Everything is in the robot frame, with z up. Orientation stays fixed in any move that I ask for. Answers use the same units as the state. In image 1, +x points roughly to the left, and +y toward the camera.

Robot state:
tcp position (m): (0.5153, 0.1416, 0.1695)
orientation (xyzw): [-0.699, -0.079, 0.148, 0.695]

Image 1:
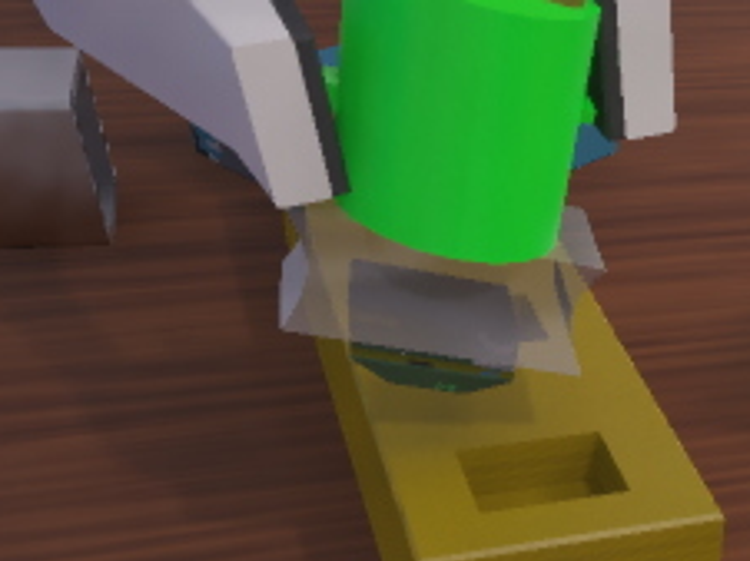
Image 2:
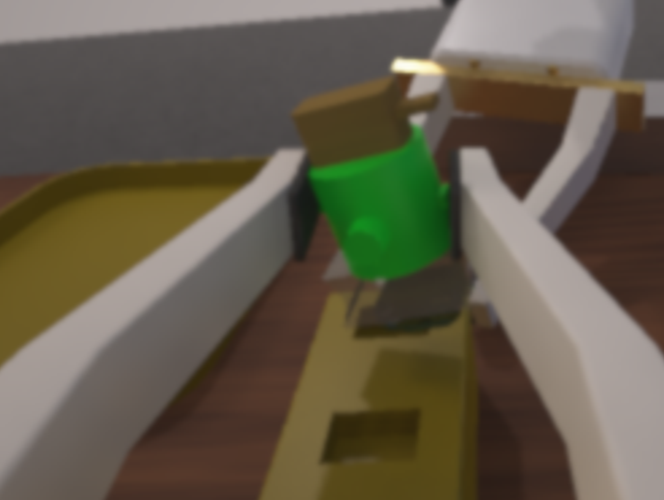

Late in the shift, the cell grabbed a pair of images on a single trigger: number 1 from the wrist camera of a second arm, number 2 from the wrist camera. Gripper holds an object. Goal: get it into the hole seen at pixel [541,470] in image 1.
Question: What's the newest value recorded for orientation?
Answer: [-0.699, -0.079, 0.148, 0.695]
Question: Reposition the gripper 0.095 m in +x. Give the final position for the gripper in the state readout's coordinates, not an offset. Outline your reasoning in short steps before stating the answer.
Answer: Now at (0.5153, 0.1416, 0.1695)
Move by (0.0950, 0.0000, 0.0000)
x: 0.5153 + 0.0950 = 0.6103
y: 0.1416 + 0.0000 = 0.1416
z: 0.1695 + 0.0000 = 0.1695
Final answer: (0.6103, 0.1416, 0.1695)
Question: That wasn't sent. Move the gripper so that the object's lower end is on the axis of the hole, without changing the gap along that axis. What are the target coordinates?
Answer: (0.5001, 0.1504, 0.1695)
